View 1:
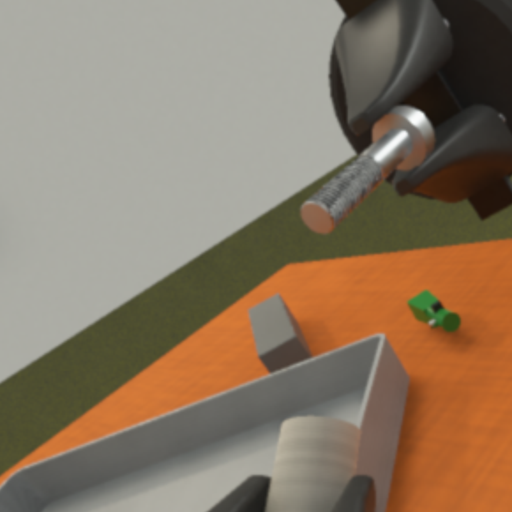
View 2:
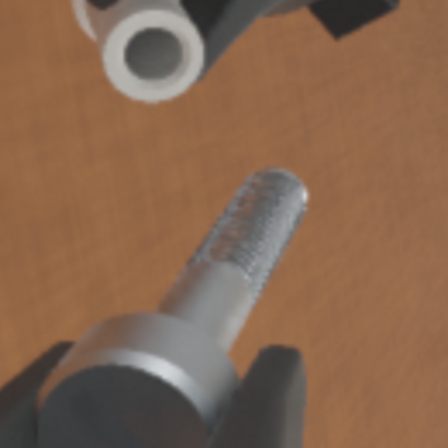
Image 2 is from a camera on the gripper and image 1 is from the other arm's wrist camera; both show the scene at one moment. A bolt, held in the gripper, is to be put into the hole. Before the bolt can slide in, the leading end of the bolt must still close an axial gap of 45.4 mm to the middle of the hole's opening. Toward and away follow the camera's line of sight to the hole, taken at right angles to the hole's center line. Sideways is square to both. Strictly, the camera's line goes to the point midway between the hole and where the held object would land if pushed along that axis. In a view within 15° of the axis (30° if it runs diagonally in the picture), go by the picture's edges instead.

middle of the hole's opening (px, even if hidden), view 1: [321, 429]
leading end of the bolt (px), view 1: [316, 218]
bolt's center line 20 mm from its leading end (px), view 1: [361, 177]
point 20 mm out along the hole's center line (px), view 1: [337, 331]
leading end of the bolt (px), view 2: [274, 197]
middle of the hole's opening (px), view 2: [154, 56]
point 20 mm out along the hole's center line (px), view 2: [176, 101]
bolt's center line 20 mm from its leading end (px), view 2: [223, 279]
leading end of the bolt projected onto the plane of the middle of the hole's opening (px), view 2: [204, 76]
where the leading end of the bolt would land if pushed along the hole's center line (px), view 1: [276, 423]
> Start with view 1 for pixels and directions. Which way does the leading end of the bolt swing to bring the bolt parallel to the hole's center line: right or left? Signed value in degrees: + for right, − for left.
23
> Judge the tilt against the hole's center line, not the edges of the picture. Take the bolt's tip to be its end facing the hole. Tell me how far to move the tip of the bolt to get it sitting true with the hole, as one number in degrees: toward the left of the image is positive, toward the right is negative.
-23°
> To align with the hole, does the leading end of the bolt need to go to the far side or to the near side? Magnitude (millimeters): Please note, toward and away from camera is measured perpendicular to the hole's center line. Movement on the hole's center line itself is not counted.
0.3 mm to the far side
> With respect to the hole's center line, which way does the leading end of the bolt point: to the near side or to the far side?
near side
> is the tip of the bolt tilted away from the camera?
no
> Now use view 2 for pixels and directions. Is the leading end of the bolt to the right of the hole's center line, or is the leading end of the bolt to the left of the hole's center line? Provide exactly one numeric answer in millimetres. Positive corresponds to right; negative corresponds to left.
4.9
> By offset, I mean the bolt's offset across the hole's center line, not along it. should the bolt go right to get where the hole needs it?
no
